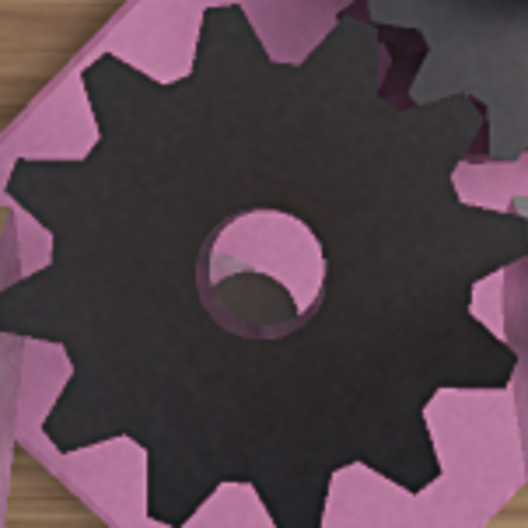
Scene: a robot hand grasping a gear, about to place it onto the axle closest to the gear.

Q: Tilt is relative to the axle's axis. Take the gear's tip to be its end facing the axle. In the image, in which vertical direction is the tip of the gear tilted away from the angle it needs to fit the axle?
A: Down

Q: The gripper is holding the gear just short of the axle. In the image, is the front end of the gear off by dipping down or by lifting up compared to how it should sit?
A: down

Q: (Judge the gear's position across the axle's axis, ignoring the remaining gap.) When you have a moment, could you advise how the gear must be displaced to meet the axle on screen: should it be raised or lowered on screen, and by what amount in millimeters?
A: Lowered, 4.7 mm

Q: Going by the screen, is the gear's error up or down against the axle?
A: The error is up on the screen.

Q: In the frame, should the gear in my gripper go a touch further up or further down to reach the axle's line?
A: down

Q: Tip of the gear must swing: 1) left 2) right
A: 1
